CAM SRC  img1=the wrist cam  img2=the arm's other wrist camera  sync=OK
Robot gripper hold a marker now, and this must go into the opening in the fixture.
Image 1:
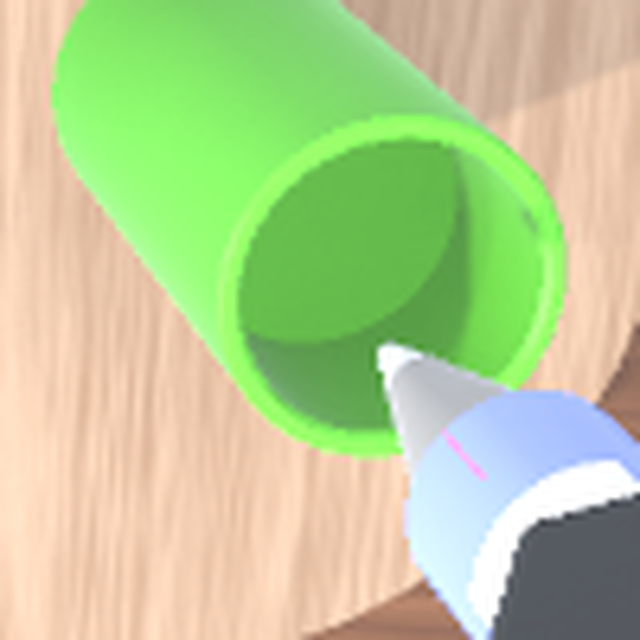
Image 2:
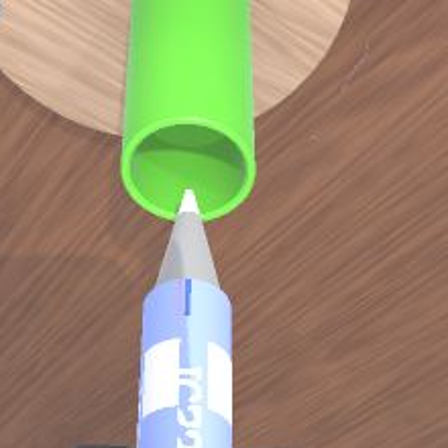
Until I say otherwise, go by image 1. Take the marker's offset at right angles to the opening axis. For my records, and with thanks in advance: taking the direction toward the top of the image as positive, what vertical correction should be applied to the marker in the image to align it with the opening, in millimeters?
+1.1 mm

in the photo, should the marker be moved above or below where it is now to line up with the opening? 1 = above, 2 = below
1

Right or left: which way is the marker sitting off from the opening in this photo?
left
